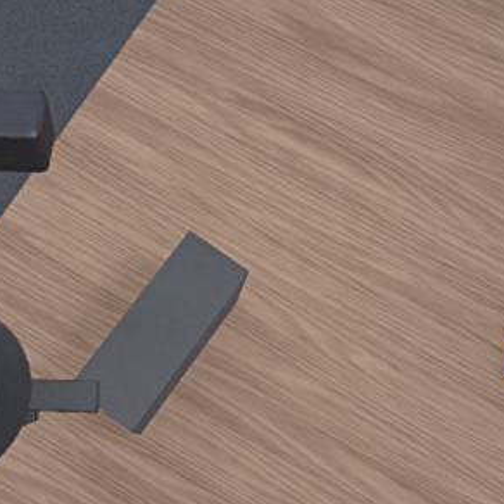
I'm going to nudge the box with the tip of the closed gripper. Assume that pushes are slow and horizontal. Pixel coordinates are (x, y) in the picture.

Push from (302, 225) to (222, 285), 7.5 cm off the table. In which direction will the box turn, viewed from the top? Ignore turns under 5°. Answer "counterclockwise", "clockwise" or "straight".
straight
